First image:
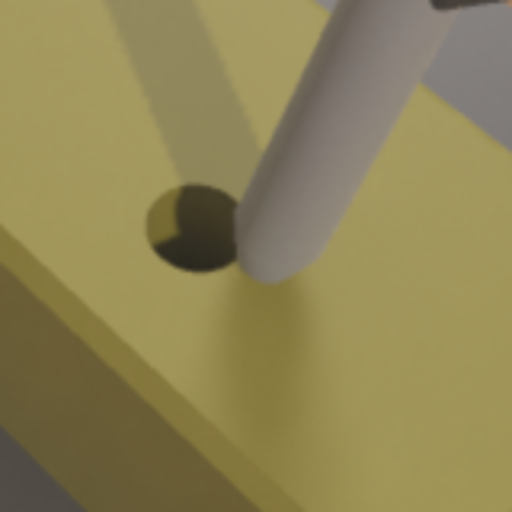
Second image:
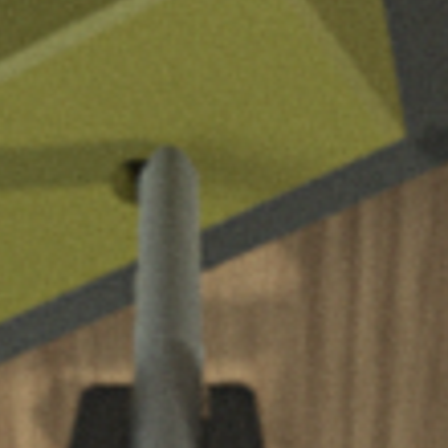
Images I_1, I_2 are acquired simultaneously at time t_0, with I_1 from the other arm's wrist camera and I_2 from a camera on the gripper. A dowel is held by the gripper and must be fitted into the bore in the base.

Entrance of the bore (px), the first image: [197, 228]
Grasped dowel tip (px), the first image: [265, 257]
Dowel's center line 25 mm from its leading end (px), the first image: [385, 28]
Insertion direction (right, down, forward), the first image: [0.01, 0.63, 0.77]
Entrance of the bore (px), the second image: [140, 182]
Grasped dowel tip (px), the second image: [169, 160]
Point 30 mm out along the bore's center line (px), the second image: [123, 430]
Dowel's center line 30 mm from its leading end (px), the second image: [168, 361]
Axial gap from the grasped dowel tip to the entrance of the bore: 0.0005 m
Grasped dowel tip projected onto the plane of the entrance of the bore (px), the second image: [169, 157]
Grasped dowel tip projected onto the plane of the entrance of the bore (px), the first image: [264, 261]

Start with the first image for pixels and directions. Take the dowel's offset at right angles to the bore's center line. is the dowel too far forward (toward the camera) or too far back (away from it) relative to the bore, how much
too far forward, 1.8 mm

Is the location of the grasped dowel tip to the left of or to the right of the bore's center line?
Right

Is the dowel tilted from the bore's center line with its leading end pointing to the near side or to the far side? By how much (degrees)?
Near side, 2.2 degrees

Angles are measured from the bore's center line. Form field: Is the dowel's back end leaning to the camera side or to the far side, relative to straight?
The back end leans 2.2° to the far side.
